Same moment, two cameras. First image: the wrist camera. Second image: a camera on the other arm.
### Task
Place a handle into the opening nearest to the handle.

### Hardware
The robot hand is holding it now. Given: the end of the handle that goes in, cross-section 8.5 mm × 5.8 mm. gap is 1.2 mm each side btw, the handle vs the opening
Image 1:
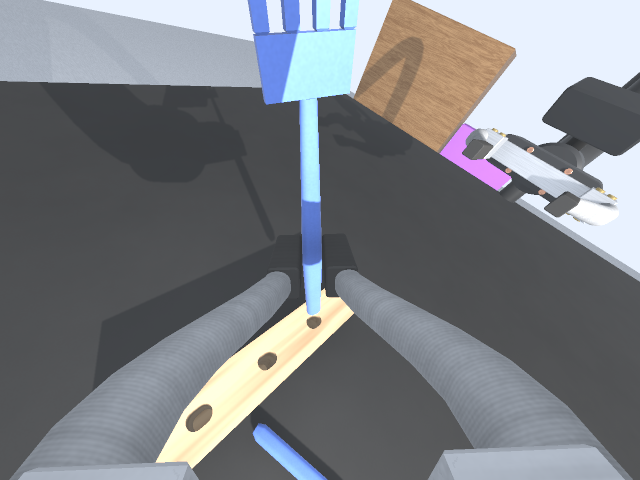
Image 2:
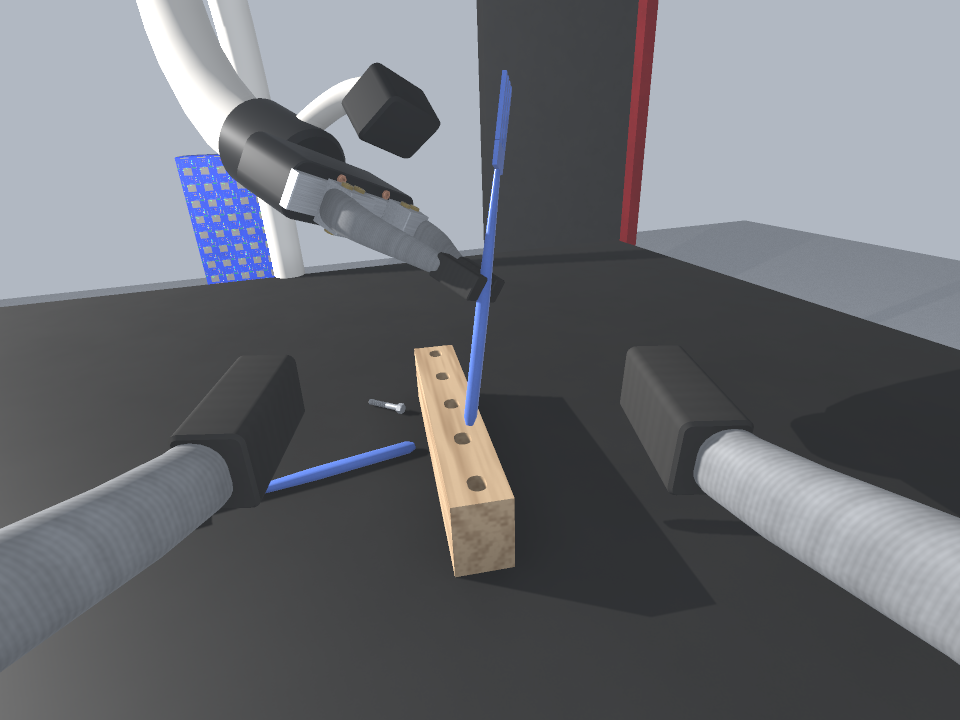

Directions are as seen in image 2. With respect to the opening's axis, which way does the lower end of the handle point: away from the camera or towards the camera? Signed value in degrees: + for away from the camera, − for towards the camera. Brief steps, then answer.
If it were straight, the handle would be seen about 59° from end-on
It's seen about 76° from end-on
Its top leans 76 - 59 = 17° away from the camera, so its lower end points towards the camera
Answer: -17
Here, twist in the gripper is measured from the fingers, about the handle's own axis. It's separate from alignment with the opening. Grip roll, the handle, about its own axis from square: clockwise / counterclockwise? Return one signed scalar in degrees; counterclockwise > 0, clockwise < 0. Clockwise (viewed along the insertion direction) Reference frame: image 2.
19
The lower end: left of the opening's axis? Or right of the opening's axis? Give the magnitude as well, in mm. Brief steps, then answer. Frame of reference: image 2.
Lower end at (469, 424), opening at (462, 438)
Gap along the axis ≈ 7.2 mm
Pushed straight in, it lands at (470, 437)
Its miss has a component of 7.8 px right
Scale that way ≈ 2.06 px/mm
Offset = 7.8 / 2.06 = 3.8 mm
Answer: Right, 3.8 mm
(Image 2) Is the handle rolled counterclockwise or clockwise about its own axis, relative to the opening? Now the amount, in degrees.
Clockwise, 22 deg
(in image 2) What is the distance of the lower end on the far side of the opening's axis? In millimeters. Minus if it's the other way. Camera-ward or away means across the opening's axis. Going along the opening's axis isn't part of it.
0.6
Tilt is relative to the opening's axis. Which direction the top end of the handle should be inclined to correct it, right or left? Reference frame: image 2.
It should be inclined to the left.
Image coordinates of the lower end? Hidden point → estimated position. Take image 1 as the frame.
(313, 312)
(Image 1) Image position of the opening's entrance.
(314, 321)
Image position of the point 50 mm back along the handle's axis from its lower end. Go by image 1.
(312, 269)
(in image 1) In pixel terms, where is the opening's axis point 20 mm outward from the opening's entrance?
(324, 308)
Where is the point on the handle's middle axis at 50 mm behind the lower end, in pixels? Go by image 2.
(481, 320)
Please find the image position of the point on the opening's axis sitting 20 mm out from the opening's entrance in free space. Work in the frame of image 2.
(460, 402)
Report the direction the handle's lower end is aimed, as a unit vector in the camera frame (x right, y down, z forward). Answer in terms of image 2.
[-0.11, 0.98, 0.15]
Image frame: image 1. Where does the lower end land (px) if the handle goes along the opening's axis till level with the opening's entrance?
(310, 316)
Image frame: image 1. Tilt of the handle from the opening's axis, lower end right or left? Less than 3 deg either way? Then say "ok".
Right
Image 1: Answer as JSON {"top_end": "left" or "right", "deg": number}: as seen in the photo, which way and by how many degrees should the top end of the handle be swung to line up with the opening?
{"top_end": "right", "deg": 18}
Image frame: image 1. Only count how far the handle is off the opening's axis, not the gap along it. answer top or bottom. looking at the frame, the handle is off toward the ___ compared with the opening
top
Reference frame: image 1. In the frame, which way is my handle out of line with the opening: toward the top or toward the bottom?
top
